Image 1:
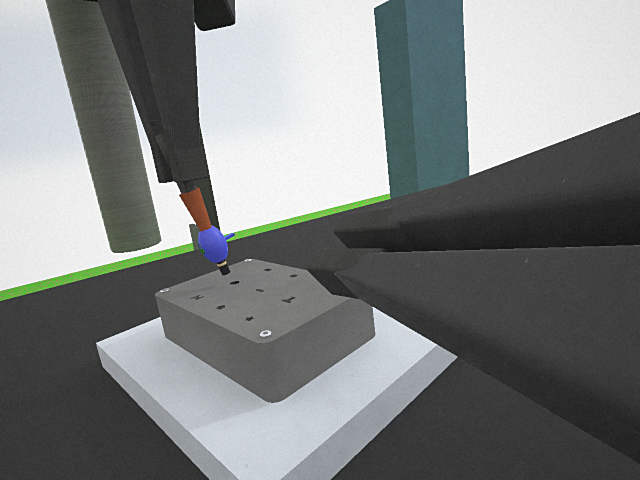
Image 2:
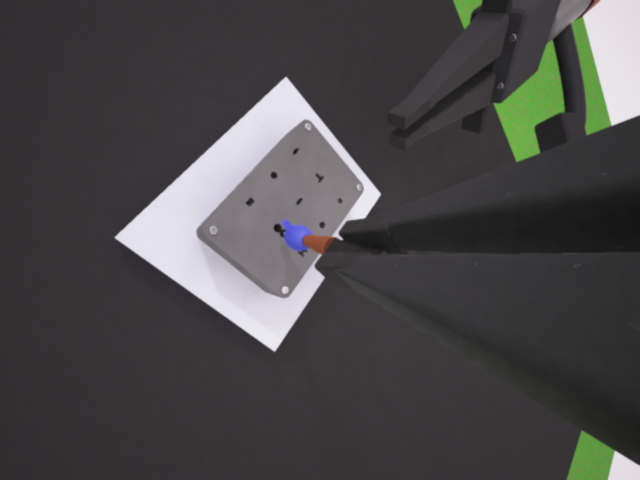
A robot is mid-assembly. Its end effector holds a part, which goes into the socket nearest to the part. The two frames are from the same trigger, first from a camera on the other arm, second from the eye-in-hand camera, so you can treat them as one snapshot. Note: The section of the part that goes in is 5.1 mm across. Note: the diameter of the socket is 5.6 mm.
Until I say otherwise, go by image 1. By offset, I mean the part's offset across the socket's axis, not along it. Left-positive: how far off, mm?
4 mm
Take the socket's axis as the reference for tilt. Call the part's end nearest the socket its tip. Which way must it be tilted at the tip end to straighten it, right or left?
left
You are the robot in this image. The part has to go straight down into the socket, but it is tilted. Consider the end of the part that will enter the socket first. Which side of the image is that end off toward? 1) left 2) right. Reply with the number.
2
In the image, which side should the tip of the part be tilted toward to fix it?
Left
